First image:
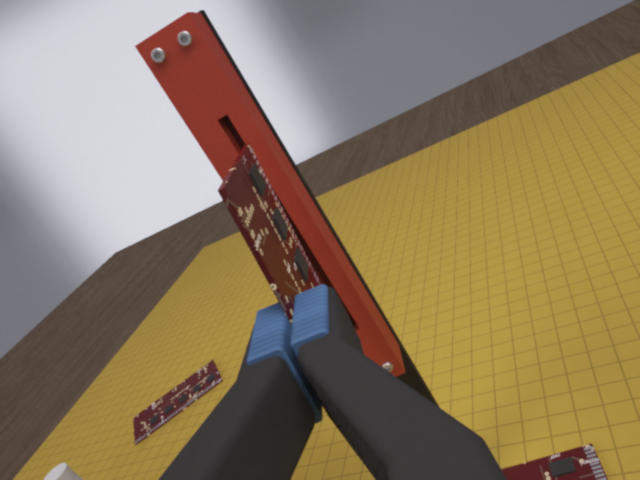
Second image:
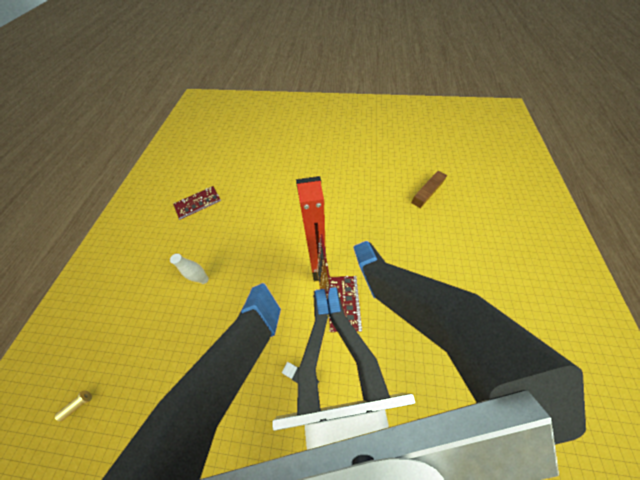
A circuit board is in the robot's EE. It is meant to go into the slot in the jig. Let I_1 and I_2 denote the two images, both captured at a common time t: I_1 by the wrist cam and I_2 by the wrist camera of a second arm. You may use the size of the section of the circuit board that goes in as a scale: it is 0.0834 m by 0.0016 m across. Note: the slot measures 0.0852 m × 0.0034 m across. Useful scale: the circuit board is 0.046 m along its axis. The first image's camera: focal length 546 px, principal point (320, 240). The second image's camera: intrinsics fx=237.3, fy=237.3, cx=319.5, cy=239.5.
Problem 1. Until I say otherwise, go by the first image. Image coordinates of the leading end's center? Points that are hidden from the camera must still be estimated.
(306, 261)
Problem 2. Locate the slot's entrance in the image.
(294, 232)
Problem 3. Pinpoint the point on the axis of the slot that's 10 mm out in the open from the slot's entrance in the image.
(292, 244)
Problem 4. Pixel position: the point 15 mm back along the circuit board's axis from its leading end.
(305, 282)
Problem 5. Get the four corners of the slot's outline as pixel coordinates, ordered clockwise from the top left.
(217, 120), (227, 115), (359, 328), (351, 332)
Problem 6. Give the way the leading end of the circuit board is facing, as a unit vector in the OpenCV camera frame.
[0.00, -0.38, 0.93]
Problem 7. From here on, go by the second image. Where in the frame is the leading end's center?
(319, 255)
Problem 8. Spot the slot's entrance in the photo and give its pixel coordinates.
(318, 246)
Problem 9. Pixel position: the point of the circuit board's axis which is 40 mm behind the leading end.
(325, 293)
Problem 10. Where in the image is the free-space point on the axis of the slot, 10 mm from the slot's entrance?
(319, 255)
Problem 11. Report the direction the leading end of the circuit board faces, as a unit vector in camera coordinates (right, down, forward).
[-0.15, -0.86, 0.49]
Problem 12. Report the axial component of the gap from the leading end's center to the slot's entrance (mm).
5.9 mm
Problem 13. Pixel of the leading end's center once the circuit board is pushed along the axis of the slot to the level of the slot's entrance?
(318, 250)
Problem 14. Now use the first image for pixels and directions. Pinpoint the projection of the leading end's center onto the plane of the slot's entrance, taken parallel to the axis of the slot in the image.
(307, 254)
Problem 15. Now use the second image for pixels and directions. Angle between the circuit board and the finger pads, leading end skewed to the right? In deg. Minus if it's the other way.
0
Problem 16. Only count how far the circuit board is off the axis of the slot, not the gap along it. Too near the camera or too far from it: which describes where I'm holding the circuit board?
Too far from it.
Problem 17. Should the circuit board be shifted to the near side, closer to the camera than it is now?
Yes
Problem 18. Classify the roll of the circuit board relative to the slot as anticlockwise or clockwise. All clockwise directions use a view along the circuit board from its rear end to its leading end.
clockwise
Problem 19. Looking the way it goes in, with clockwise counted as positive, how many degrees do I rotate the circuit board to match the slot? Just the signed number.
-5
